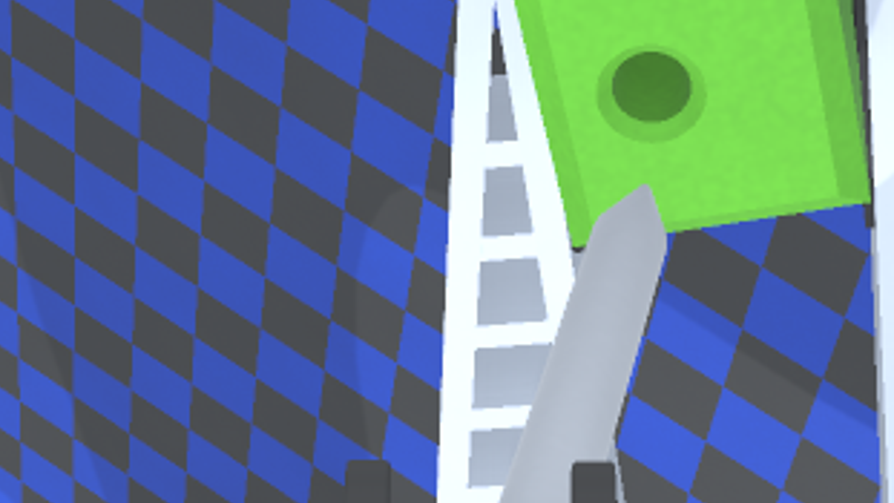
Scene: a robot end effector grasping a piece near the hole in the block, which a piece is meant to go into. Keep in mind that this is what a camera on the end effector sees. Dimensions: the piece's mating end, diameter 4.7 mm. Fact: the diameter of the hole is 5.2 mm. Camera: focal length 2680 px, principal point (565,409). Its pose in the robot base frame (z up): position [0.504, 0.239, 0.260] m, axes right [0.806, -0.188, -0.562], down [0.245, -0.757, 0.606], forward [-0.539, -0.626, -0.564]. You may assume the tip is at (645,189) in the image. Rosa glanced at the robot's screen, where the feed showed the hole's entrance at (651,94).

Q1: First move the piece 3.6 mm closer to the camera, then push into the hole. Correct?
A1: No. Swing the piece's back end 7° right and 4° farther from the camera, pivoting on its tip. Then make that move, and guide it straight in.

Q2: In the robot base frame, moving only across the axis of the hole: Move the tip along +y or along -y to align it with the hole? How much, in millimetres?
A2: 3.5 mm +y

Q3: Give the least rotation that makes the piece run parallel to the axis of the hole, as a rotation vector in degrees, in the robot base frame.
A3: [4, 6, -3]

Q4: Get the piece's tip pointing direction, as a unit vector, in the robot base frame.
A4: [-0.45, -0.17, -0.88]

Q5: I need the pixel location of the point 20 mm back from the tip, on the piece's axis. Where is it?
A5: (596,342)

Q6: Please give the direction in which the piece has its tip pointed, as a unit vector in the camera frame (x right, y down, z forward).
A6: [0.16, -0.51, 0.85]

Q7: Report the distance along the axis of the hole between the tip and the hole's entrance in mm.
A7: 5.9 mm

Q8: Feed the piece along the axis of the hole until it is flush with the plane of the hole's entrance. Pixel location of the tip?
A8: (647,143)

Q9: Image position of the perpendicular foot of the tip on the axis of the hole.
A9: (649,139)
